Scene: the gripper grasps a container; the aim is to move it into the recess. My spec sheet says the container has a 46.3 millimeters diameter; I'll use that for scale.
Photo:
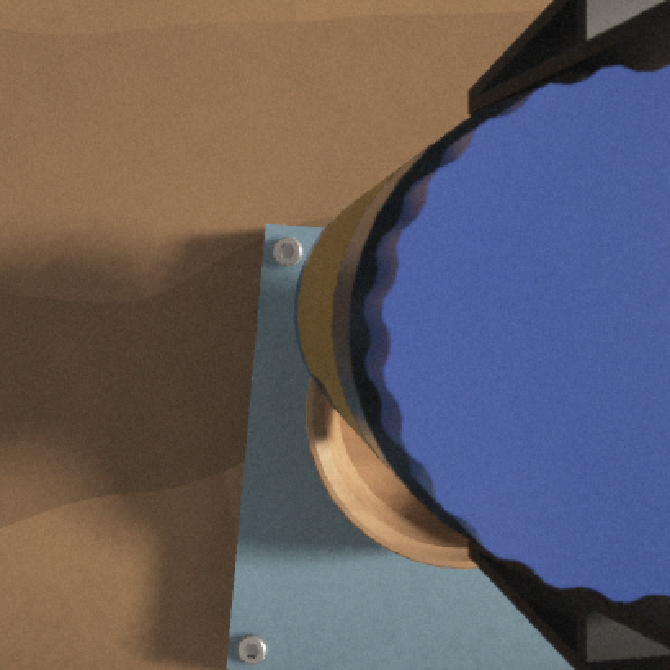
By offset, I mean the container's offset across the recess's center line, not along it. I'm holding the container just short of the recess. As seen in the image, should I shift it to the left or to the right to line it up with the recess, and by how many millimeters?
To the right, 5 mm
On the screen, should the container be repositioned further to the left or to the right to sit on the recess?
It should be repositioned further to the right.
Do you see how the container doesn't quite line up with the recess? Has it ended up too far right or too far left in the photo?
It's ended up too far left.
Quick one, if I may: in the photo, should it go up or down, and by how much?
Down, 19 mm
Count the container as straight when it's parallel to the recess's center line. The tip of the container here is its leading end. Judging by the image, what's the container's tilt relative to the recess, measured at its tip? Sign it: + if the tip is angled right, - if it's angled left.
-15.7°
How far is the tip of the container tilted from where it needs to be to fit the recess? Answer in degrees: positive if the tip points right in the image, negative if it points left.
-15.7°
